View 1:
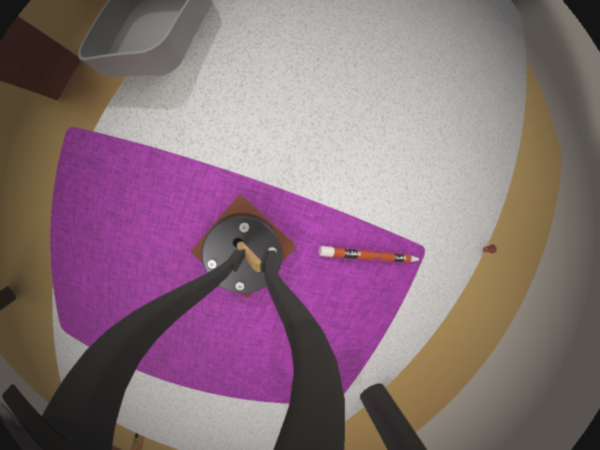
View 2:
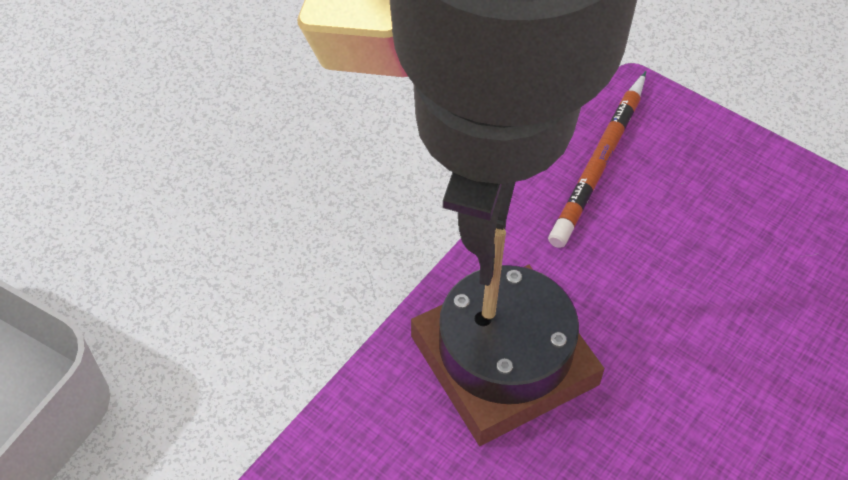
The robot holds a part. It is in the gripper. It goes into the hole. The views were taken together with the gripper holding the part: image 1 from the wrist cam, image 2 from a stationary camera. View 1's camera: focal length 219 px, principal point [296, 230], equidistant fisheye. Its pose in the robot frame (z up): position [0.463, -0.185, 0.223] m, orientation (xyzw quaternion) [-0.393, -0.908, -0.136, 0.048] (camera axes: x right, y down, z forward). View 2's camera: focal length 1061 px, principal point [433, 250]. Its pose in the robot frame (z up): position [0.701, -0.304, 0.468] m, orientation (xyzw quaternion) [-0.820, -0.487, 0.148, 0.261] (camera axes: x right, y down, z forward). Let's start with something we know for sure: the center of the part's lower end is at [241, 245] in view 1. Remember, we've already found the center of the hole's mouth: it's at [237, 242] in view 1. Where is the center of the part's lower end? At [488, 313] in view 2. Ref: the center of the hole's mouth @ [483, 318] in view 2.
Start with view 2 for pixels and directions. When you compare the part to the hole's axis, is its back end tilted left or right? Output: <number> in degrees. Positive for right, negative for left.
1

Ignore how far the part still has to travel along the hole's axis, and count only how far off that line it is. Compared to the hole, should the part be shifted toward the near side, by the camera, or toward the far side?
Toward the near side, 1.9 mm.

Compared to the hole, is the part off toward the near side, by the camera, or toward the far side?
Toward the far side, 1.9 mm.

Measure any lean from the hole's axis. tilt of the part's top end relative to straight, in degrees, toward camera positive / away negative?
-14°

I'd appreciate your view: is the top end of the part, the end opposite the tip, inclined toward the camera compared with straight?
No
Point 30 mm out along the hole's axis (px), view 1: [234, 256]
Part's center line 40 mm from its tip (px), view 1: [255, 262]
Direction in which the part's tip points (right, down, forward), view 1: [-0.43, -0.17, 0.89]
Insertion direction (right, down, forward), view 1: [-0.19, -0.21, 0.96]
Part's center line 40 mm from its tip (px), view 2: [497, 244]
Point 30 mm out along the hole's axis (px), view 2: [486, 281]
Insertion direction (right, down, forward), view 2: [-0.01, 0.57, 0.82]
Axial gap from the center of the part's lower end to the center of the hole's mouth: 1.7 mm
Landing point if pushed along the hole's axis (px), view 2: [488, 315]
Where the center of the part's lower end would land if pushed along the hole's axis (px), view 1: [241, 245]
